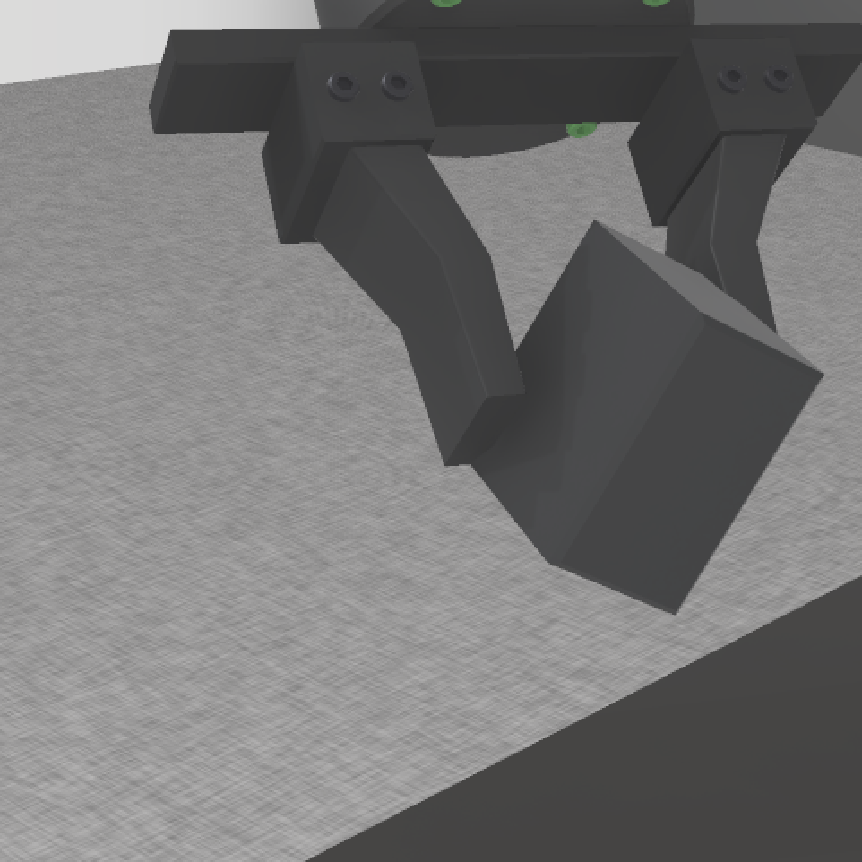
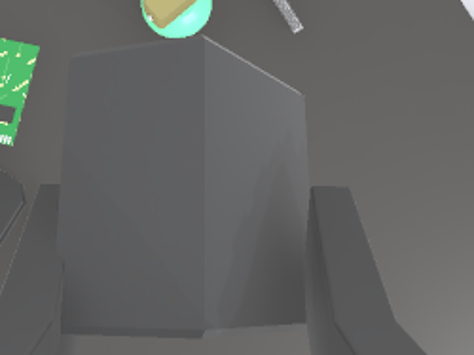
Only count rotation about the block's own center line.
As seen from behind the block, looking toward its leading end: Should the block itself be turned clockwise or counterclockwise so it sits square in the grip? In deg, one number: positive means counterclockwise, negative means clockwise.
-27.3
